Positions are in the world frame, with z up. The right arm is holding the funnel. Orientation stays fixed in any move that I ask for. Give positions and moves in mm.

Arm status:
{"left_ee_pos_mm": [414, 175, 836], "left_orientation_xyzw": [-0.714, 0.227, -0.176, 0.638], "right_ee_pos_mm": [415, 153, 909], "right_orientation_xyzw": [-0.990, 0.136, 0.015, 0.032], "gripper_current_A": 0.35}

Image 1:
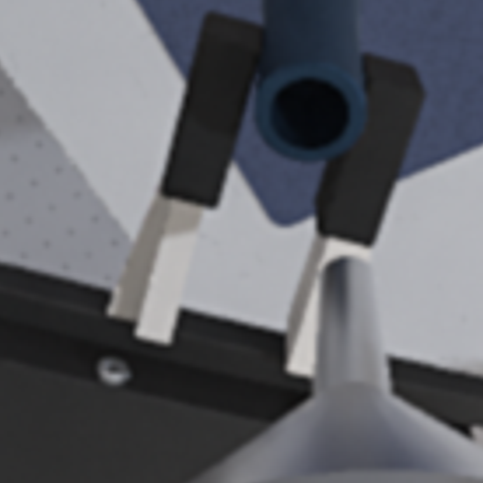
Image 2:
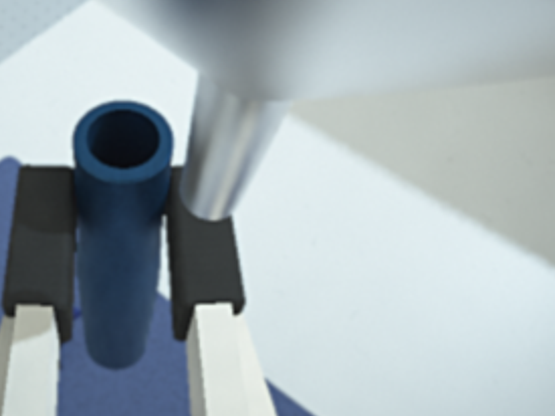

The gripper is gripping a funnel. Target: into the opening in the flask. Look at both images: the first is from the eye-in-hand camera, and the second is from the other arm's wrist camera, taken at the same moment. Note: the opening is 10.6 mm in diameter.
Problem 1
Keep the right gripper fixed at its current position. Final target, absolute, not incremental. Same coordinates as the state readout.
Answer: [415, 153, 909]
